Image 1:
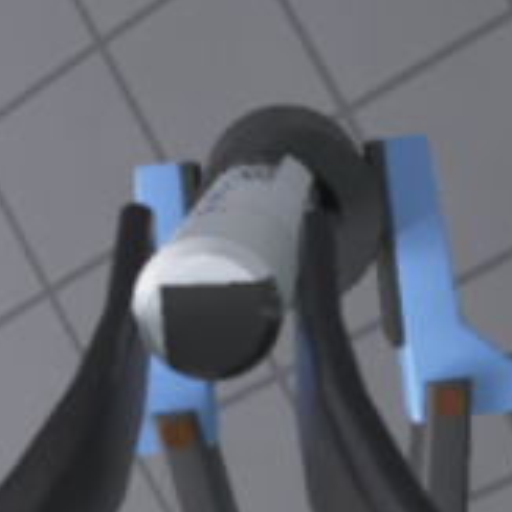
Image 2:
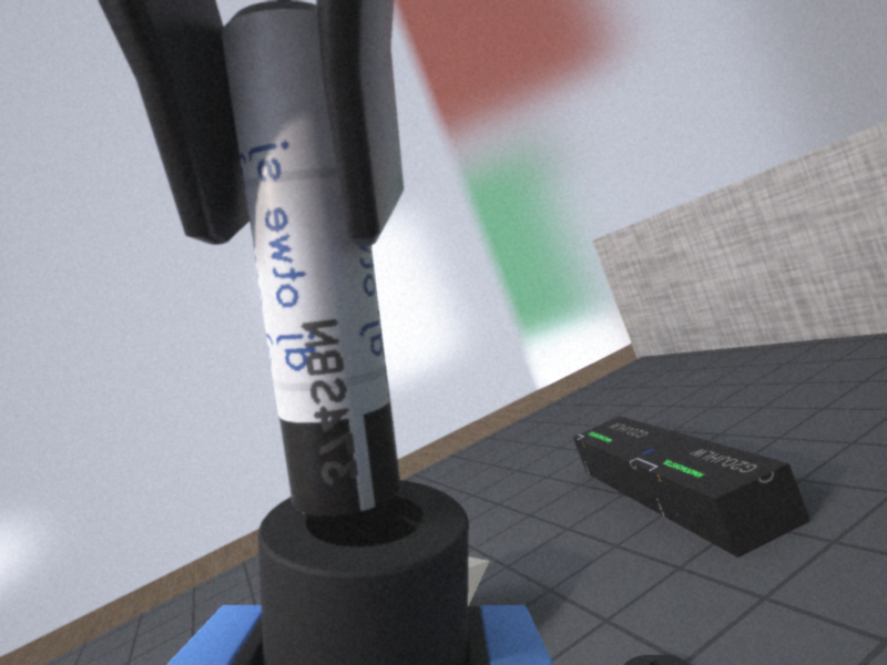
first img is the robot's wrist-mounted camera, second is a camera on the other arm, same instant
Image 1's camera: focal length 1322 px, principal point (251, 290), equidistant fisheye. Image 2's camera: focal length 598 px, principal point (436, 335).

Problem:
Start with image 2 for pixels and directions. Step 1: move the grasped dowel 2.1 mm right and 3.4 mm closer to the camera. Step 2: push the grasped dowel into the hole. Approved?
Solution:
Not yet. Tilt the grasped dowel's rear end 6° right, pivoting on its tip. Then make that move, and push it straight in.
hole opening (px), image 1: (289, 220)
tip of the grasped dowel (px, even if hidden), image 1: (268, 201)
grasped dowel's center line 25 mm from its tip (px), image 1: (246, 239)
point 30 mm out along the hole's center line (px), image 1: (295, 268)
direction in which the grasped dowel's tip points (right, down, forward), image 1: [0.11, -0.24, 0.96]
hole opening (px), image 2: (365, 517)
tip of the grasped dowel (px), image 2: (348, 501)
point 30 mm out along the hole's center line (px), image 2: (360, 271)
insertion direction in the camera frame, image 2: [0.00, 0.99, 0.15]
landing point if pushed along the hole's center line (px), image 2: (348, 506)
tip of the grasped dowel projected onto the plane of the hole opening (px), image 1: (268, 200)

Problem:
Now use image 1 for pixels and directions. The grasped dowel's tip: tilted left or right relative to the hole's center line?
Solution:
right
